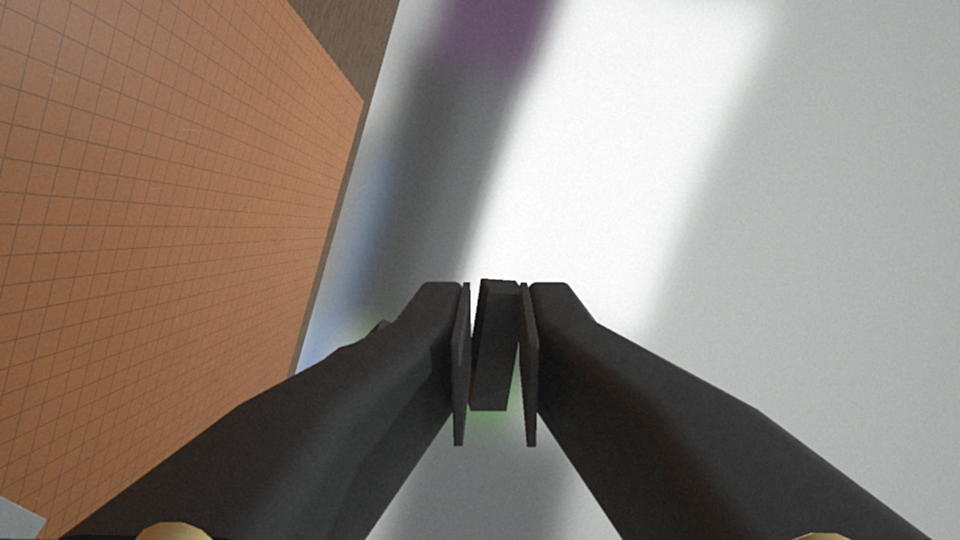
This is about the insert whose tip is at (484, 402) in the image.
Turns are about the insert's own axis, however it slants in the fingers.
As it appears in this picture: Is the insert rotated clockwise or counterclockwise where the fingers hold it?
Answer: Counterclockwise
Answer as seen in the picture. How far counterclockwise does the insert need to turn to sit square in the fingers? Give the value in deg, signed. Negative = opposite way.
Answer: -13
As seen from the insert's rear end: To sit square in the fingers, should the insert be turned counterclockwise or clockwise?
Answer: Clockwise
